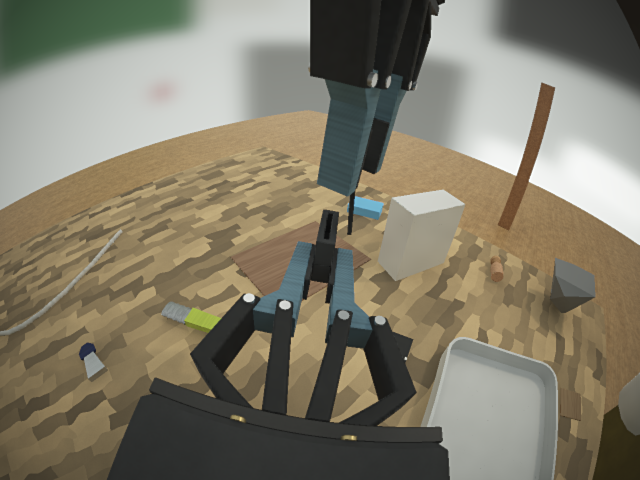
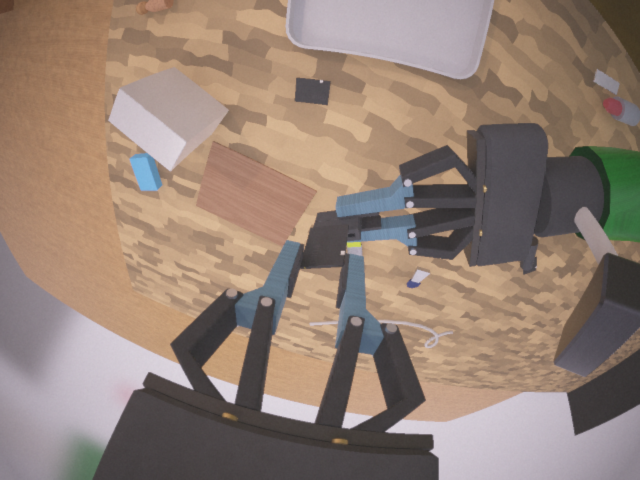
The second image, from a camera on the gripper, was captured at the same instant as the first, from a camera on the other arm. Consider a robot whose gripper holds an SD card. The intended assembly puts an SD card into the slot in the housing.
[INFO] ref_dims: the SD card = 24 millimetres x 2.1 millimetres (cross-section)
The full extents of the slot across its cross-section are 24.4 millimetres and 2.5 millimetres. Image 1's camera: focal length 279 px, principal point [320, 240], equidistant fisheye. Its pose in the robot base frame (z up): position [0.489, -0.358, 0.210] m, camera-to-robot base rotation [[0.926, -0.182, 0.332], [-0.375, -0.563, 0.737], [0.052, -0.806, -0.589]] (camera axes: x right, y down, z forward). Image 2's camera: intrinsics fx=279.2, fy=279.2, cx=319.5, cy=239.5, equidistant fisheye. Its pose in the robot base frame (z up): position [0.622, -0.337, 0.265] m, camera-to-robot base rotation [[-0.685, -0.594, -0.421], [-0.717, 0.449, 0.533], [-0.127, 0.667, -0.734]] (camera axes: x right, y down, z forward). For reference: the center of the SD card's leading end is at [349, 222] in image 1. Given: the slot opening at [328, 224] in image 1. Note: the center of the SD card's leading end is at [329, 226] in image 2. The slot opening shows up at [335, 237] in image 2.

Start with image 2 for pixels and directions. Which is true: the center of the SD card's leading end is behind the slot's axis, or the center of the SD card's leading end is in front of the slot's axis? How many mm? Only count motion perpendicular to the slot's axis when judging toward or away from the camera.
9 mm in front
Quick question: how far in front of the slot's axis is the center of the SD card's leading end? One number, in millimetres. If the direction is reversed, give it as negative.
9
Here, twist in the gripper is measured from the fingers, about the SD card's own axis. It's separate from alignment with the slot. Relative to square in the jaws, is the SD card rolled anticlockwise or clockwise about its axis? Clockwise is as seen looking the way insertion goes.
Anticlockwise
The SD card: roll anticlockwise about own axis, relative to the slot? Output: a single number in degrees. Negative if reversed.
0
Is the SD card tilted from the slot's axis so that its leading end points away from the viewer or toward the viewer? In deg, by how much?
7 degrees toward
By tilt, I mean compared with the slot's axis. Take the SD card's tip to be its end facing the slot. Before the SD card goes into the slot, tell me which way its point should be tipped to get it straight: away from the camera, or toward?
Away
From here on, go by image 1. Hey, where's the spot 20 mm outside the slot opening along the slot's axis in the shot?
[334, 189]
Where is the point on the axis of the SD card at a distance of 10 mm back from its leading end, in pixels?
[351, 205]
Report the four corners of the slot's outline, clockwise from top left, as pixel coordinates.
[328, 212], [333, 213], [329, 239], [323, 238]
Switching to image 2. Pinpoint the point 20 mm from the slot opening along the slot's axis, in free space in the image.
[332, 258]
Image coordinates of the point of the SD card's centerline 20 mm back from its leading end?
[324, 250]
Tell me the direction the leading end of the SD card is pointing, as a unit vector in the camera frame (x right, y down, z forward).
[0.16, -0.70, 0.70]
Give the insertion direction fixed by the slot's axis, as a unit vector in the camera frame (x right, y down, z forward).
[0.15, -0.62, 0.77]
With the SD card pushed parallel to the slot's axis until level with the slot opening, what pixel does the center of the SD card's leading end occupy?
[330, 224]
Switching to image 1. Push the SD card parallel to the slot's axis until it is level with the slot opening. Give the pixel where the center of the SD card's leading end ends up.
[348, 227]
